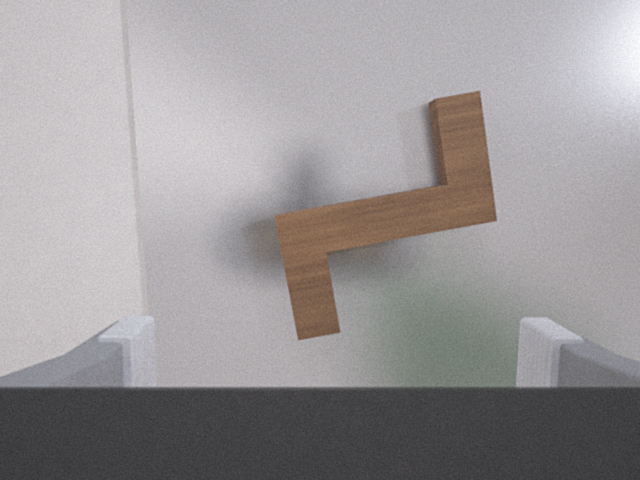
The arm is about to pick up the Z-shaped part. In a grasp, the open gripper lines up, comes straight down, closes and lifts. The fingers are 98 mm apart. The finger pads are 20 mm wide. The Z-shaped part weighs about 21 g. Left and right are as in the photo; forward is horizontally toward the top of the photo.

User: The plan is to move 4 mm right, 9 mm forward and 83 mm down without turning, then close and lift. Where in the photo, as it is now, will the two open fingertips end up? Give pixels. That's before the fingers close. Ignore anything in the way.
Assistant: (221, 268) and (445, 270)

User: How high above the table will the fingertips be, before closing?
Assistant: 3 mm

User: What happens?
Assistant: It's held firmly, and lifts cleanly.

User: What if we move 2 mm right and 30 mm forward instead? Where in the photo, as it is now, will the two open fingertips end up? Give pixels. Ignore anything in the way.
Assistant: (159, 246) and (531, 249)

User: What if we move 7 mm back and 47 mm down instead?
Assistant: (193, 328) and (460, 329)

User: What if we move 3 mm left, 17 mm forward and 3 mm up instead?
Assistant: (136, 298) and (512, 301)

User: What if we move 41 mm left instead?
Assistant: (0, 359) and (369, 359)
